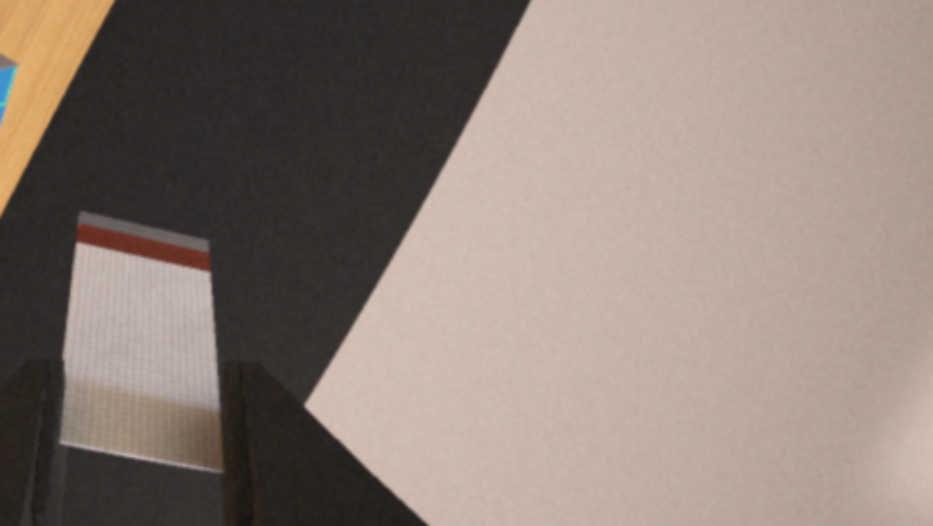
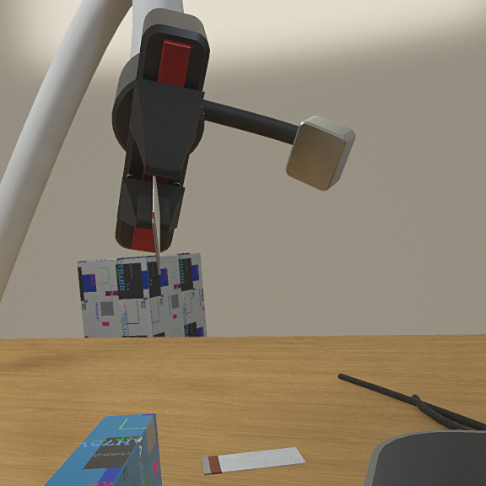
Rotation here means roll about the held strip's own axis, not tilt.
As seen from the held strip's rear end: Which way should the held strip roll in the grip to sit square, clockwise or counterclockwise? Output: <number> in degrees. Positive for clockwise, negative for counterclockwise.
-15
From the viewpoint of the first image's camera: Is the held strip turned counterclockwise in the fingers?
no
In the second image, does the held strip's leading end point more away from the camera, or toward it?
toward
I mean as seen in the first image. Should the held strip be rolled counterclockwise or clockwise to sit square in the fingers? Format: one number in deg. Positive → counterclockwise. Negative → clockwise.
15
